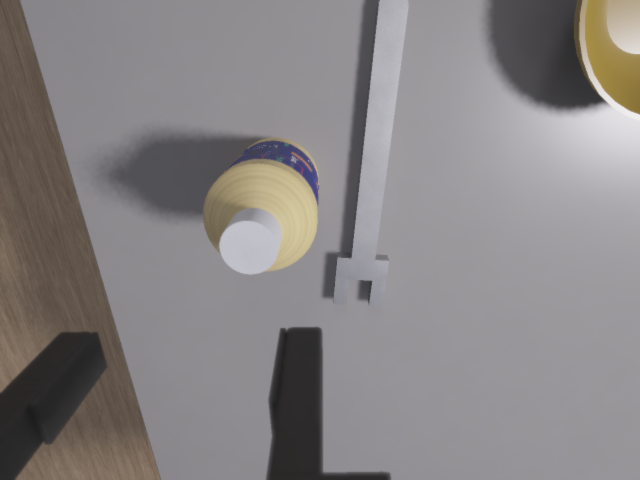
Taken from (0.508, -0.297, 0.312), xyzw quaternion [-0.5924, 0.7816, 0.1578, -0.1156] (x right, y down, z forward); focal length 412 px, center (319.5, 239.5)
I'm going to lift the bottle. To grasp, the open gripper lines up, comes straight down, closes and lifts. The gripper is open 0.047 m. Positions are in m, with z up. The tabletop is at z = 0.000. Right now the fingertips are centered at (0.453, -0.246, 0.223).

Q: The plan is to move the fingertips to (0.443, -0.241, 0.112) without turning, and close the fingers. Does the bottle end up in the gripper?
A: Yes.
